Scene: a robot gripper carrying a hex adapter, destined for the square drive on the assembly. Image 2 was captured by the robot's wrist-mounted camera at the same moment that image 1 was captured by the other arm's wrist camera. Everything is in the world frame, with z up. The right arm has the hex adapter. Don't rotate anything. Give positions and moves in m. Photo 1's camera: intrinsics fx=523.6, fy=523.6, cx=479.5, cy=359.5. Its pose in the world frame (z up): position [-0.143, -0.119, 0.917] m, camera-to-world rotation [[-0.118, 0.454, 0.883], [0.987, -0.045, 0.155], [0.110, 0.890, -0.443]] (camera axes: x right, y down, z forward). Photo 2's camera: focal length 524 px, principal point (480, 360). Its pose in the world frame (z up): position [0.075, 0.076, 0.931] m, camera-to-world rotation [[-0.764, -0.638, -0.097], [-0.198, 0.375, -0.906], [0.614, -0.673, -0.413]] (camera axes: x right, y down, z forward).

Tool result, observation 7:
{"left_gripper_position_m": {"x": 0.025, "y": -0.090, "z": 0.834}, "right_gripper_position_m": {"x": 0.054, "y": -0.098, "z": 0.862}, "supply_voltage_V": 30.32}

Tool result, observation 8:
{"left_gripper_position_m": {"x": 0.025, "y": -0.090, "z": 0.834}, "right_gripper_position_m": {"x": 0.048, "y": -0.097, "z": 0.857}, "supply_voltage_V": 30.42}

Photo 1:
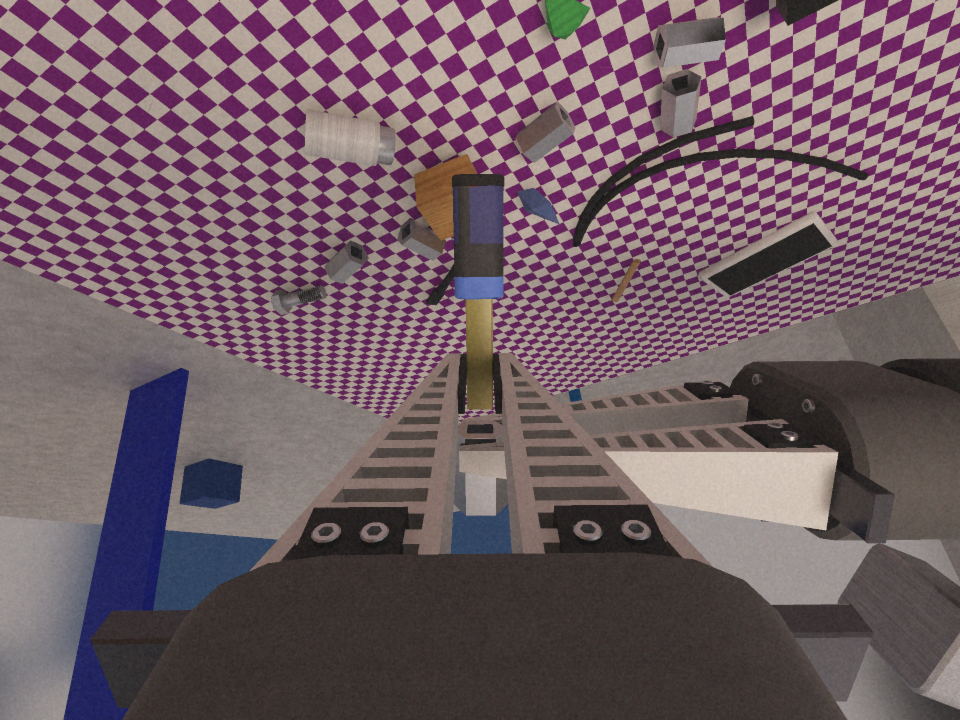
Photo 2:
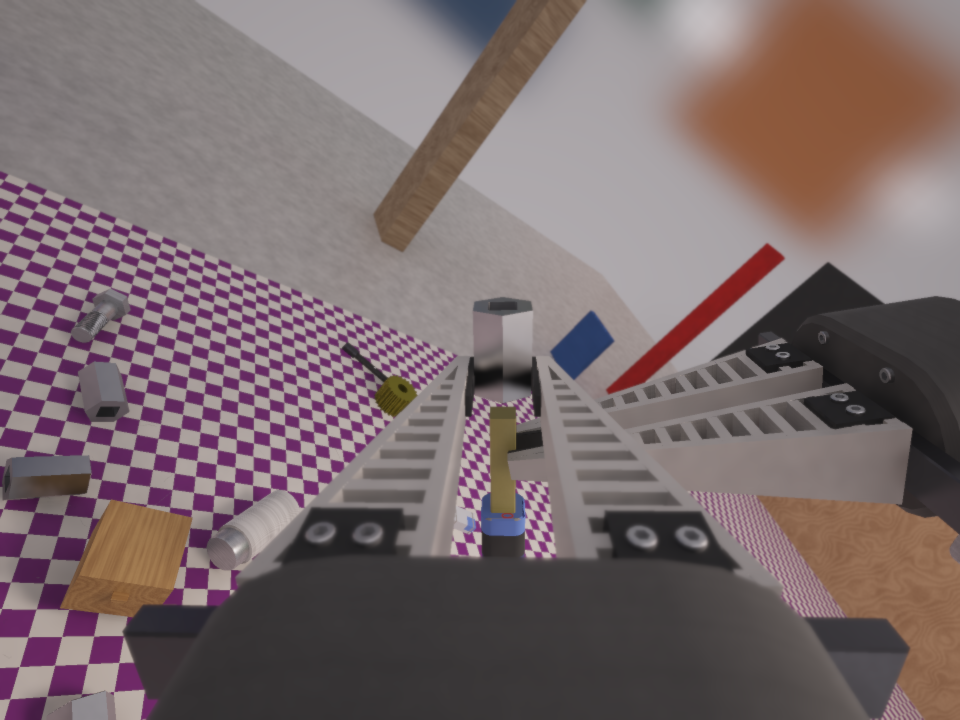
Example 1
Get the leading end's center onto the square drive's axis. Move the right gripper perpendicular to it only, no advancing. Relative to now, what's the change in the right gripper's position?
{"x": 0.000, "y": 0.000, "z": 0.000}
